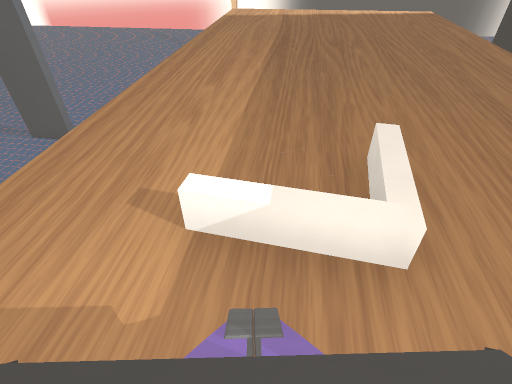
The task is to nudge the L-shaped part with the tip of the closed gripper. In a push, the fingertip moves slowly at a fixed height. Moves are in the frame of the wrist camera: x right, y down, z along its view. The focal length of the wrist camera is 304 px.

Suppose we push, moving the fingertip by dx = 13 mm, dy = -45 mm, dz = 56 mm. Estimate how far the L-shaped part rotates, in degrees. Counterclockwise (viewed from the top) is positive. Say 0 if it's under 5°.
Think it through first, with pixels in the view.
The push goes from (253, 316) to (276, 203).
In the view, it goes mostly up.
The center of mass is at (337, 198).
The push's line passes left of the center of mass.
Pushing up, left of the center of mass, turns it clockwise.
Answer: -14
